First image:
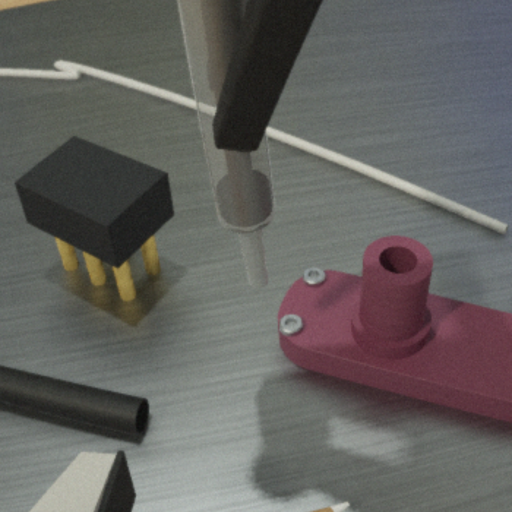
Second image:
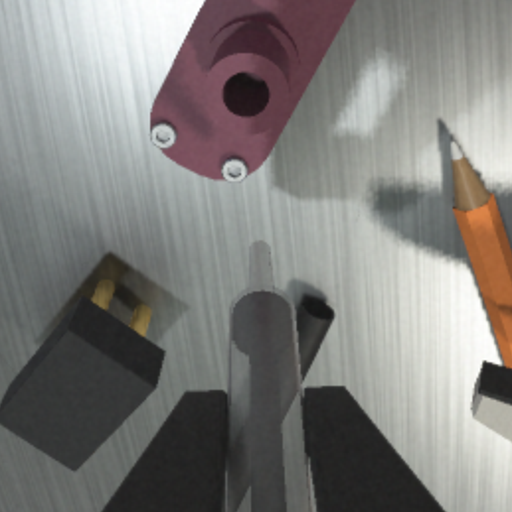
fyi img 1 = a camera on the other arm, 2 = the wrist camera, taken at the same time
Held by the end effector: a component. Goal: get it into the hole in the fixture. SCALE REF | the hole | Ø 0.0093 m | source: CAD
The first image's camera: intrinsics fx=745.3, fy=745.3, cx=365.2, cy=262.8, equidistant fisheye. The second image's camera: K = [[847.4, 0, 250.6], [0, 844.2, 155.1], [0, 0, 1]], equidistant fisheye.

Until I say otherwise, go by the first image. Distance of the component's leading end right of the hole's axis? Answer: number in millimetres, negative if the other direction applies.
-32.7
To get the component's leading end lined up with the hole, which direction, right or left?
right
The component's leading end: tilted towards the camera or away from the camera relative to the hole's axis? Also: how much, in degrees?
away, 4°
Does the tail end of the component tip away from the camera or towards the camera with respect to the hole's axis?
towards
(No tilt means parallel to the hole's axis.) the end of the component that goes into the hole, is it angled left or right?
right
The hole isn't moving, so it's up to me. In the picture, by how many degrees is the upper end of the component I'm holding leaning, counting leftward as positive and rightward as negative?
3°
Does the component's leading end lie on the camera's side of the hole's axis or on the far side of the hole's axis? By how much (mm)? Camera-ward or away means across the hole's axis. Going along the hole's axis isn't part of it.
camera's side, 8.5 mm
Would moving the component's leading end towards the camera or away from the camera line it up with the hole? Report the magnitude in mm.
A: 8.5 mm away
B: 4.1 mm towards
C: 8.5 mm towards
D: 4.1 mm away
A
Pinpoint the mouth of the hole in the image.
(398, 259)
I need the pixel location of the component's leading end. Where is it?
(258, 281)
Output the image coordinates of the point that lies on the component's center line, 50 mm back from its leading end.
(230, 107)
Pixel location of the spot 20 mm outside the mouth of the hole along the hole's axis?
(405, 195)
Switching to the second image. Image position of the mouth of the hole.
(245, 94)
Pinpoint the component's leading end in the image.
(259, 249)
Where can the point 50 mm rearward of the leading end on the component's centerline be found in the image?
(265, 408)
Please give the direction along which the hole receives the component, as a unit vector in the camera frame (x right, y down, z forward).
[0.05, -0.36, 0.93]
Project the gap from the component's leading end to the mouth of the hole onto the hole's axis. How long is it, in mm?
0.3 mm
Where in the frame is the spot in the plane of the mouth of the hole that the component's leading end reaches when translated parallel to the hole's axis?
(259, 248)
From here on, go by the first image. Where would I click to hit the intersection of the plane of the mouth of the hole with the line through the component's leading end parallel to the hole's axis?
(258, 282)
